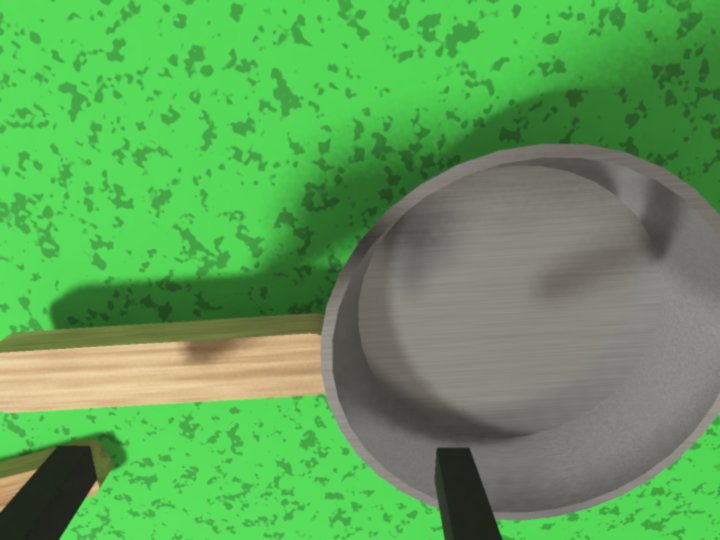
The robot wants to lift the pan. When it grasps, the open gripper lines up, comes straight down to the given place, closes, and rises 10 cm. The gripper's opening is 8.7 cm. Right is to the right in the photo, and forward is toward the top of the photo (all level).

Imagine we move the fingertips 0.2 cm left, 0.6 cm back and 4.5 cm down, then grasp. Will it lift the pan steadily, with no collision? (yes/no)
no
